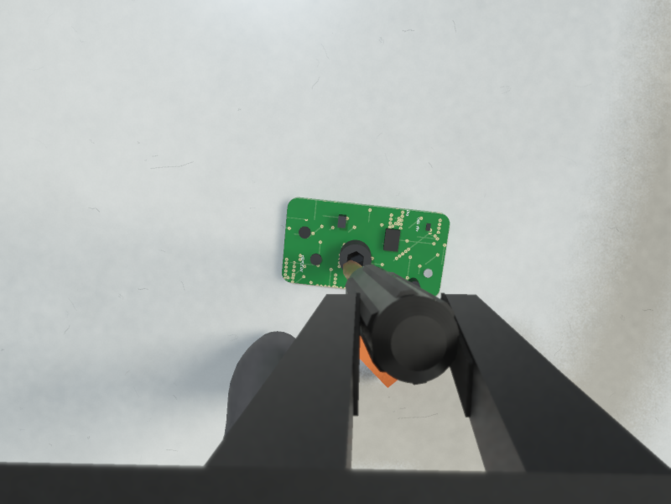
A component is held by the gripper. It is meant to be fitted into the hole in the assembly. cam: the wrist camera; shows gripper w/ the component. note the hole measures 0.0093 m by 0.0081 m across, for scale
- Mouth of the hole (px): x=355, y=260
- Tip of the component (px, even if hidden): x=350, y=268
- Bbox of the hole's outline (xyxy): [346, 251, 363, 268]
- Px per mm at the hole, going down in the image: 2.0
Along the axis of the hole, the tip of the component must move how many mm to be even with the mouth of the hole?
Hard to tell from nearly end-on: about 0 to 26 mm. A side view would settle it.
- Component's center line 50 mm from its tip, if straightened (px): x=349, y=301
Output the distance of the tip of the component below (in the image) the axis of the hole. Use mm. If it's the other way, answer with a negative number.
+1.7
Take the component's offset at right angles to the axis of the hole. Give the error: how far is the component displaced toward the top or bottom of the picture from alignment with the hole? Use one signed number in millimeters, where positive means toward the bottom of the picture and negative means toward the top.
+1.7 mm
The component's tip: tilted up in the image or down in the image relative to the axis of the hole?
Down
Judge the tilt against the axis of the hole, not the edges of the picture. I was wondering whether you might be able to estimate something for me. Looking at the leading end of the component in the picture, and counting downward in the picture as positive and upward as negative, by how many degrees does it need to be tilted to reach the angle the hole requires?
-10°
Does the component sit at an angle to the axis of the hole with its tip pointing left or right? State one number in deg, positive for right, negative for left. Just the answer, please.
-4
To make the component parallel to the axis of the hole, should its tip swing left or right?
Right
